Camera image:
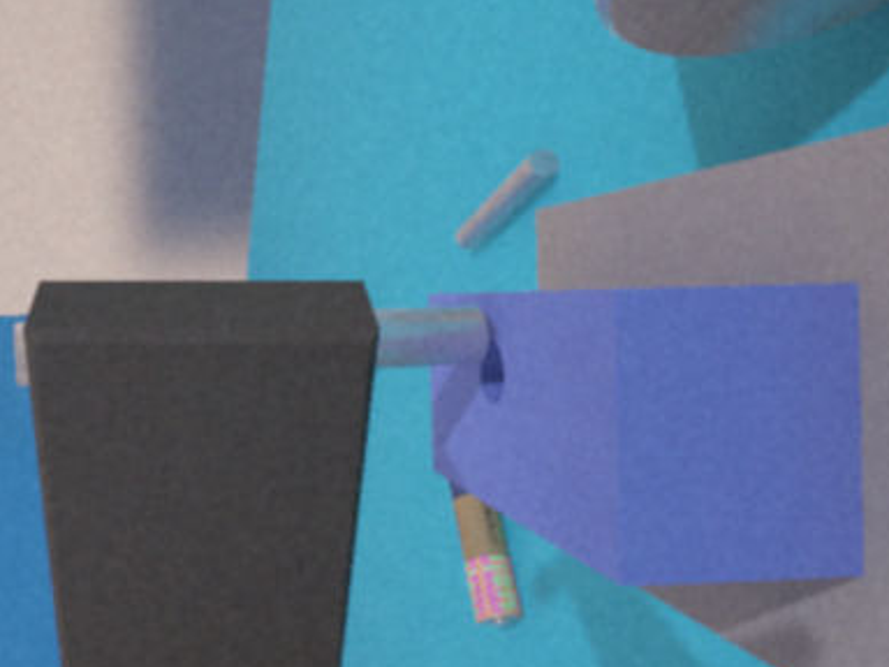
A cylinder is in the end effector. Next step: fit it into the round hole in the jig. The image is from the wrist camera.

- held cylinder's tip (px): x=474, y=335
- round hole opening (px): x=491, y=371
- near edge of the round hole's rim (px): x=504, y=372
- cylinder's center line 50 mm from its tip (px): x=201, y=347
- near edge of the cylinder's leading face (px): x=487, y=333
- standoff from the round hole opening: 3.2 mm
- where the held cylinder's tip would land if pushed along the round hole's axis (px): x=491, y=334
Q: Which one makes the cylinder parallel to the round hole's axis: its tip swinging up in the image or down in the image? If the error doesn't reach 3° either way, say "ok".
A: ok
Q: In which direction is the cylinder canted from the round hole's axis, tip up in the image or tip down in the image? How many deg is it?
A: up, 1°
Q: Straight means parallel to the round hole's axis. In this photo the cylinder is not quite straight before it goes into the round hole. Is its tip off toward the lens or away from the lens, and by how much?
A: Away from the lens, 6°
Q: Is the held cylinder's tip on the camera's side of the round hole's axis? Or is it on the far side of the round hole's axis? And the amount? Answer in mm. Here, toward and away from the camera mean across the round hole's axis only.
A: camera's side, 0.7 mm
